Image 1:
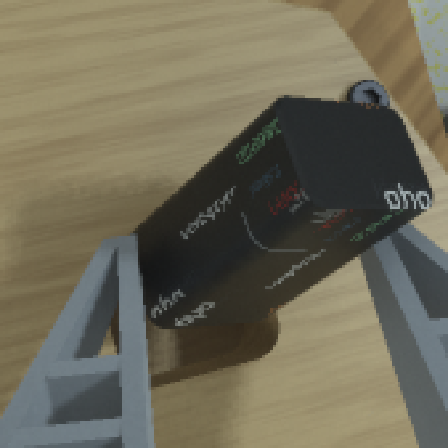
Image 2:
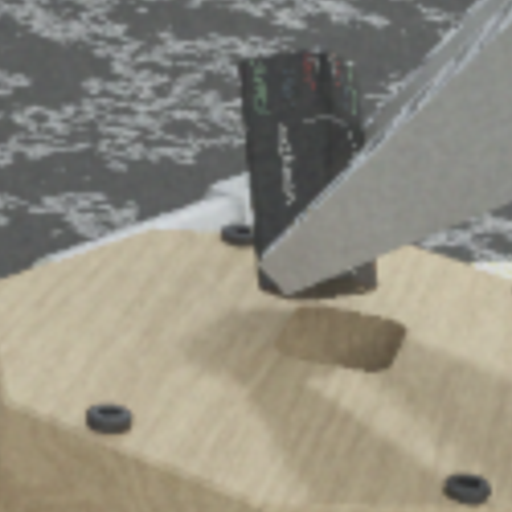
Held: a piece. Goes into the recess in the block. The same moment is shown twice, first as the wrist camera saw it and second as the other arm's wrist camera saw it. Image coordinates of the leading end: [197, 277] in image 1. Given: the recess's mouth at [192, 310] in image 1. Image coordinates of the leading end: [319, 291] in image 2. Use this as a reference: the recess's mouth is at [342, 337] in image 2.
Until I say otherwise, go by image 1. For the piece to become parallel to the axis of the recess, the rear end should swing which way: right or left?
left
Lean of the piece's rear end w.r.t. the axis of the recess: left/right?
right
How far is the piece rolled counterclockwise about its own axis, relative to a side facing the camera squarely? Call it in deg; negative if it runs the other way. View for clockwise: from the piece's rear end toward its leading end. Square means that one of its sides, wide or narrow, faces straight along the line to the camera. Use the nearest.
-28
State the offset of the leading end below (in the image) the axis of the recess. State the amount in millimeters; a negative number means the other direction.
-4
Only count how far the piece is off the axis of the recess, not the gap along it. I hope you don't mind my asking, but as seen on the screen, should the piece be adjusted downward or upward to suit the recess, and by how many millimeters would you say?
Downward, 4 mm
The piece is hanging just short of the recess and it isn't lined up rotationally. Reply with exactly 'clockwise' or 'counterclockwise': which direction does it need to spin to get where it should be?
counterclockwise
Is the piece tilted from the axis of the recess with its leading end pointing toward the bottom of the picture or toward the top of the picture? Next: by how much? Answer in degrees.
22° down
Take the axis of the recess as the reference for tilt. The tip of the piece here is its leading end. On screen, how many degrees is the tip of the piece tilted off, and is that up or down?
22°, down
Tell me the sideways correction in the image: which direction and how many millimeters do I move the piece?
Right, 1 mm
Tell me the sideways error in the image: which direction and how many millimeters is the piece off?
Left, 1 mm
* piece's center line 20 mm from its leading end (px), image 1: [292, 202]
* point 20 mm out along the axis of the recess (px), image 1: [235, 308]
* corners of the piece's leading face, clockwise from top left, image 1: [124, 233], [238, 232], [266, 319], [150, 328]
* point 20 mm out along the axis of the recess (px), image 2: [361, 200]
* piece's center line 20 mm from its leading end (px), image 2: [306, 147]
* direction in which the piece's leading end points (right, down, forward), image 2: [0.09, 1.00, -0.02]
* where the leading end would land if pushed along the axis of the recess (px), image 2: [314, 331]
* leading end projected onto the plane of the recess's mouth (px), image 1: [185, 279]
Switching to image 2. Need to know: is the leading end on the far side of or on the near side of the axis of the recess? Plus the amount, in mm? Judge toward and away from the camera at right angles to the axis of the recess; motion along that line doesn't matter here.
1 mm to the far side
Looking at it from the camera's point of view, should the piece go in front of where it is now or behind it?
front
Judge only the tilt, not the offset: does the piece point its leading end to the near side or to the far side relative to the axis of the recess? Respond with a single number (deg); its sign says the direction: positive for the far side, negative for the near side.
-28
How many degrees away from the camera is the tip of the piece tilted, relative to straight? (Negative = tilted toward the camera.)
-28°
